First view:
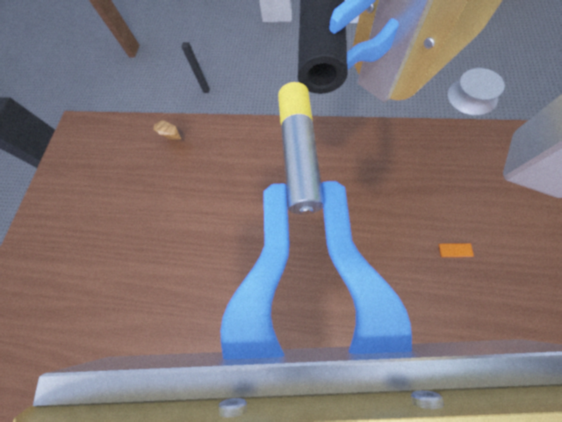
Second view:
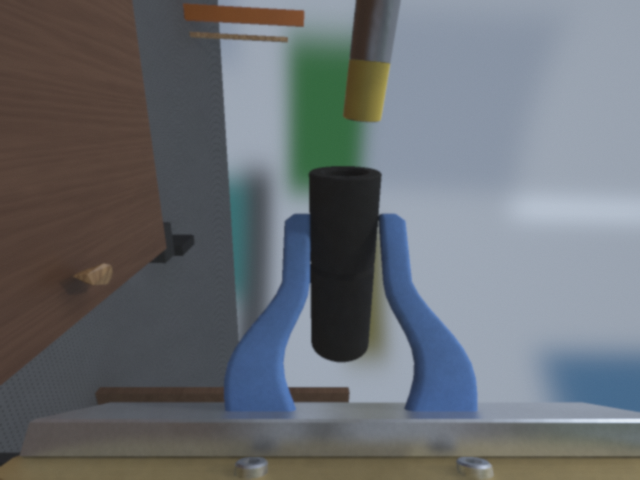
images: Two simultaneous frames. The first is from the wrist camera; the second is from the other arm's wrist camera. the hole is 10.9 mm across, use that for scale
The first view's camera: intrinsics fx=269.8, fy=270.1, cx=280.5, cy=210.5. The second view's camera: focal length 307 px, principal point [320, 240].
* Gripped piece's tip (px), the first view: [293, 93]
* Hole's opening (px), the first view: [322, 76]
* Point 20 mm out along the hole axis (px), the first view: [322, 121]
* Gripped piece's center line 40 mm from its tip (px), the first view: [304, 195]
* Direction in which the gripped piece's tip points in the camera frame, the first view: [-0.07, -0.92, 0.39]
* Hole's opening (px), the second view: [345, 171]
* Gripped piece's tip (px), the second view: [361, 119]
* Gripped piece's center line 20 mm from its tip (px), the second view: [373, 32]
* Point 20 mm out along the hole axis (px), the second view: [347, 85]
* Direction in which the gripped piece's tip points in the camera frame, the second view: [-0.08, 0.87, 0.49]
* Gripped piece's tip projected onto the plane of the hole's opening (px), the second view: [359, 165]
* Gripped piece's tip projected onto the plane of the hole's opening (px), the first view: [294, 66]
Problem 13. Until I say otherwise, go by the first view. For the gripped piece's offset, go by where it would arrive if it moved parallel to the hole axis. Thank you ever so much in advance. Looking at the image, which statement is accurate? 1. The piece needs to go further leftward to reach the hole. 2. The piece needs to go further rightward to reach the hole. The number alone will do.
2
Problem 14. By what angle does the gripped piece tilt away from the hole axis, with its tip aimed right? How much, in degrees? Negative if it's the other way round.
-7
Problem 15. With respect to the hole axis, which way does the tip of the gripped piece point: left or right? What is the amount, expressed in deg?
Left, 7°
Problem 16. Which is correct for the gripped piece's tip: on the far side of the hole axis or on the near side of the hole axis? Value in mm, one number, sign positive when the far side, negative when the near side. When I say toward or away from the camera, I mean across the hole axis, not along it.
-5
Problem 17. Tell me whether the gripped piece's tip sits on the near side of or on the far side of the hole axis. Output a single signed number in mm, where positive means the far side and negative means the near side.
-5
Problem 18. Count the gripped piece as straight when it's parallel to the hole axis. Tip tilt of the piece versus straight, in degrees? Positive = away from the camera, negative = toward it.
+5°
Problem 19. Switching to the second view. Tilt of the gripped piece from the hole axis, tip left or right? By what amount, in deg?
Left, 5°
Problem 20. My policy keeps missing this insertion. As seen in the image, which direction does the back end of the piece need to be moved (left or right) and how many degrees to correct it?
Left, 5 degrees
